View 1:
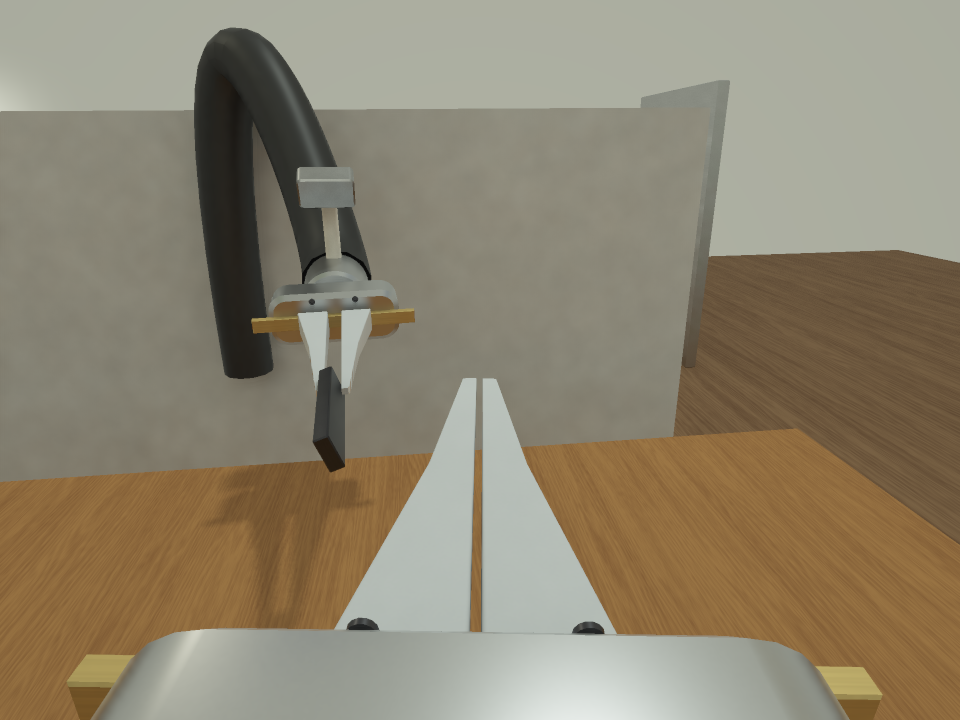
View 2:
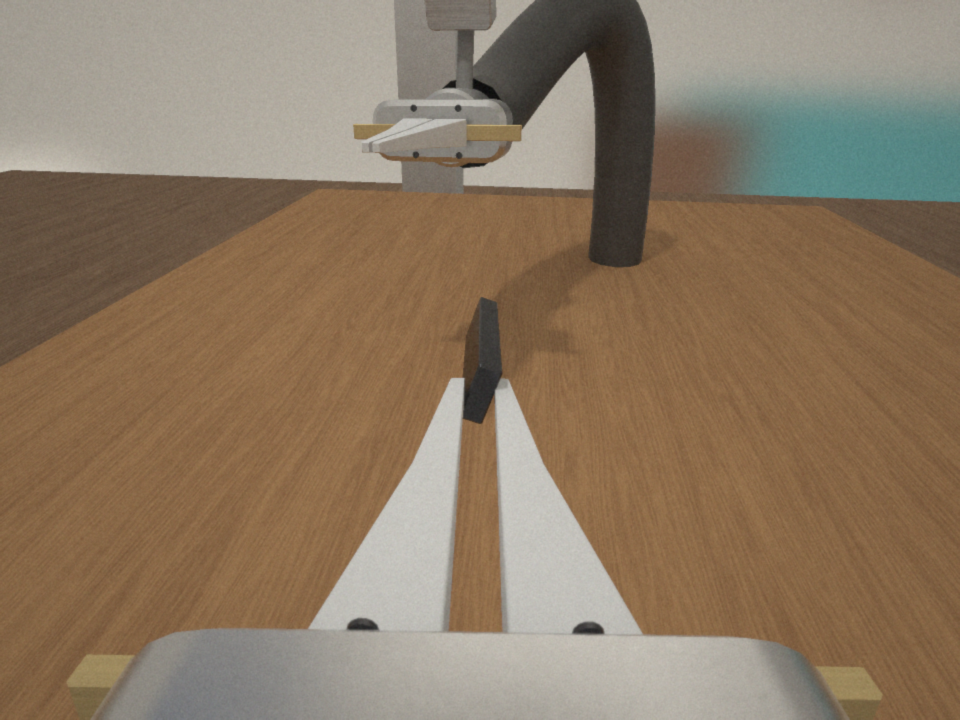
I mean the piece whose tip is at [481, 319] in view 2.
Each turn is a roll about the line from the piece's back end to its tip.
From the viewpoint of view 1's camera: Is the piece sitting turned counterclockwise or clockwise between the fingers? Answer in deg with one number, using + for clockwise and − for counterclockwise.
-19
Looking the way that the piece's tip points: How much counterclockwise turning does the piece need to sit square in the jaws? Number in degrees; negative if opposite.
19
